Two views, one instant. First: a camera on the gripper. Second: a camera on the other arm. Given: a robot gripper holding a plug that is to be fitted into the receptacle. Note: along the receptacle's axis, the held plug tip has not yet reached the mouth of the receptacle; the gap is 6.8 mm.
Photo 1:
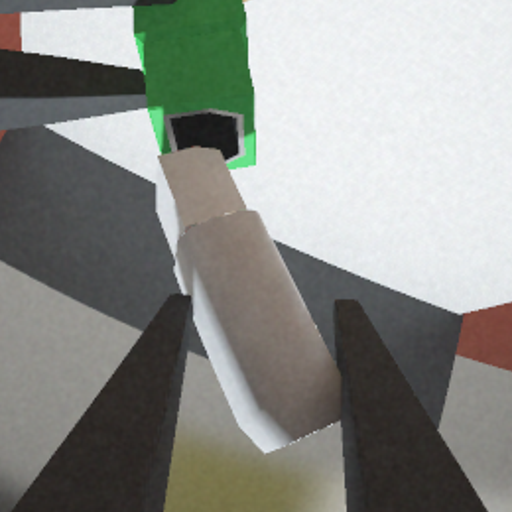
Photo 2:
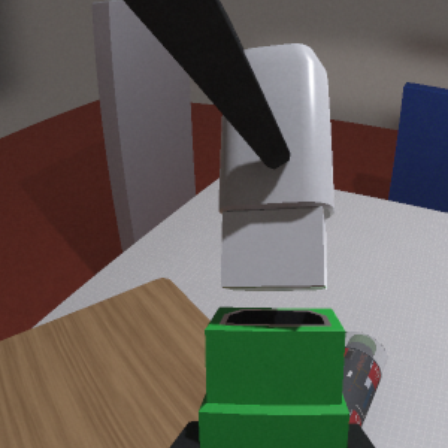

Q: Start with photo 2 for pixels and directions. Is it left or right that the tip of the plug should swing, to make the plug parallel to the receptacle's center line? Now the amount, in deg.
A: left, 0.7 deg
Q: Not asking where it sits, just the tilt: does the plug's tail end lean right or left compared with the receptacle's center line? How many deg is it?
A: left, 0.7 deg
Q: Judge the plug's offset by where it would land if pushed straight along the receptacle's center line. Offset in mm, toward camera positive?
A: 4.9 mm
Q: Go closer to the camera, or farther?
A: Farther.
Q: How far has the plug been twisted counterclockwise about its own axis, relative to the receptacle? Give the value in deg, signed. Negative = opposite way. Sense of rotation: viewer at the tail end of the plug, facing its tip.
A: -10.5
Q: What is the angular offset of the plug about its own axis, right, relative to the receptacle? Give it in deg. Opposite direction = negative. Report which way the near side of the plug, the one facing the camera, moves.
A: -10.5
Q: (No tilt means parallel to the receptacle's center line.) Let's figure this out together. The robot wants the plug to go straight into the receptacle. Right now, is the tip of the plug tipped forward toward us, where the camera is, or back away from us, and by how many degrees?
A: Forward toward us, 13.2 degrees.
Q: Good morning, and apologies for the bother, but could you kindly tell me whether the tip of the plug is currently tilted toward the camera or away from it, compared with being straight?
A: Toward
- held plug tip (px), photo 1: (186, 176)
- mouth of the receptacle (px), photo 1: (207, 141)
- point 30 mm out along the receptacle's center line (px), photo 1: (231, 289)
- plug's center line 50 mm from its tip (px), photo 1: (300, 428)
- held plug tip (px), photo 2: (277, 289)
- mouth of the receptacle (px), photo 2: (275, 317)
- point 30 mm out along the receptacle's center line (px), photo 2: (277, 172)
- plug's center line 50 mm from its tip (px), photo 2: (276, 65)
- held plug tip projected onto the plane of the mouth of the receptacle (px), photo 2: (276, 323)
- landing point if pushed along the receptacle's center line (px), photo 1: (182, 145)
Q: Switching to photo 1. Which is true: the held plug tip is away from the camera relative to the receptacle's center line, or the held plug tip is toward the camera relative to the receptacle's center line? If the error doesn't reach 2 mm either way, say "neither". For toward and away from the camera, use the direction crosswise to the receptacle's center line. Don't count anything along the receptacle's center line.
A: neither
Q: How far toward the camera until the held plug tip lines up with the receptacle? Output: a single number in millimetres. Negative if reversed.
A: 0.4
